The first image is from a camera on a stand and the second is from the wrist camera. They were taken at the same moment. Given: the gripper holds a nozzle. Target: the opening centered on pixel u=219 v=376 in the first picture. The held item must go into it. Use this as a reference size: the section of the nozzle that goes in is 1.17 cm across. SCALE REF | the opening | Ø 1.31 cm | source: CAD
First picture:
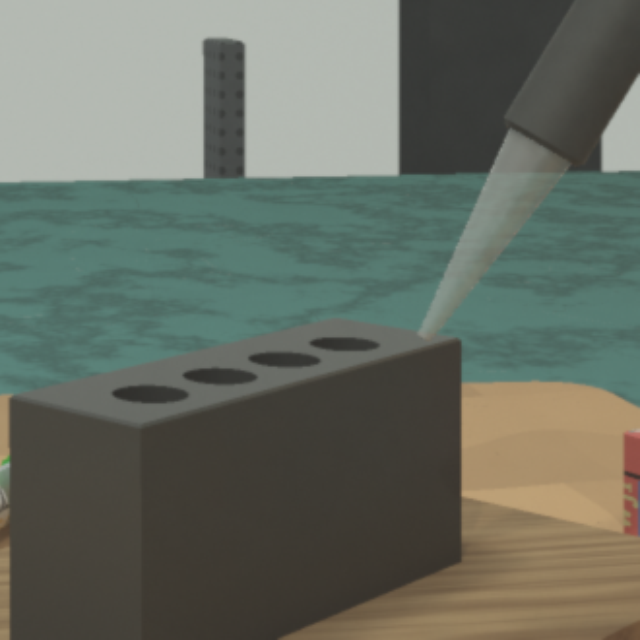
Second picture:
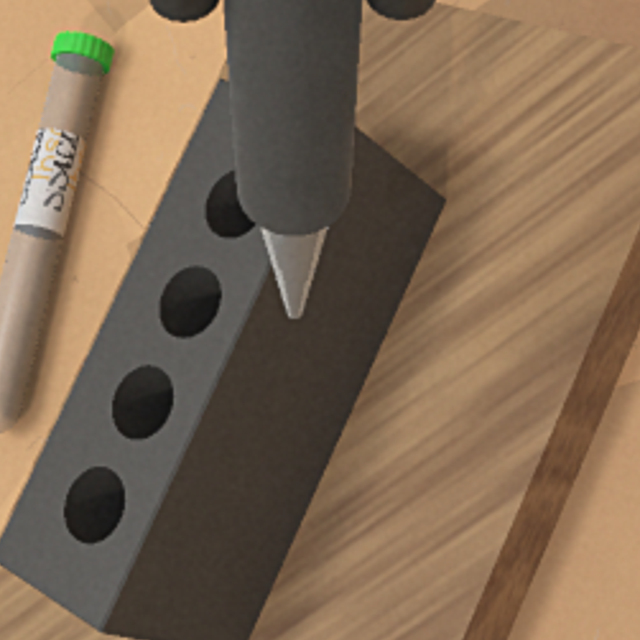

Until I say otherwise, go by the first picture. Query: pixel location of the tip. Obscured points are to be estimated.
(423, 338)
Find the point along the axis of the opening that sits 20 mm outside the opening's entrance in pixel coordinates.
(219, 262)
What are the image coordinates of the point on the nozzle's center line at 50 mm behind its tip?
(573, 91)
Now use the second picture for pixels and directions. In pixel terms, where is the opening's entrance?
(142, 402)
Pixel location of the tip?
(294, 312)
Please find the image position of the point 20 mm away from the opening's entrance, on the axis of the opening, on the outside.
(69, 373)
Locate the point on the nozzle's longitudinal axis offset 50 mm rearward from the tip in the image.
(293, 147)
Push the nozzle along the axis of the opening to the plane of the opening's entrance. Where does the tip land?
(316, 324)
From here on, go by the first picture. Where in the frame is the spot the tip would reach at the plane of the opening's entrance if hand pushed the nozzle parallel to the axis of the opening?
(423, 377)
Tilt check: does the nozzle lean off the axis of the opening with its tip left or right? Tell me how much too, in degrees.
left, 31°
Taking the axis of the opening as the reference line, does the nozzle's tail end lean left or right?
right
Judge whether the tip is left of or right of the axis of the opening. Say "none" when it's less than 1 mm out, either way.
right
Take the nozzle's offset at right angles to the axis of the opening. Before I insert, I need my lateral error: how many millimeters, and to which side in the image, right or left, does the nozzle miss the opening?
34.9 mm, right
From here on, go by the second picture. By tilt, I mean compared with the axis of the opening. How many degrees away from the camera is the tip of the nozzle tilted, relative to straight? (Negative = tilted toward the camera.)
24°
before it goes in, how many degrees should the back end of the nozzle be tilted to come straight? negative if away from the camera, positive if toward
-24°
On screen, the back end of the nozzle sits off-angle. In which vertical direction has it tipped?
Up
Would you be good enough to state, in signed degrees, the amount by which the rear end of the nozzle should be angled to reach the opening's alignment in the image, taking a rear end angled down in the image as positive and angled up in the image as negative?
+19°
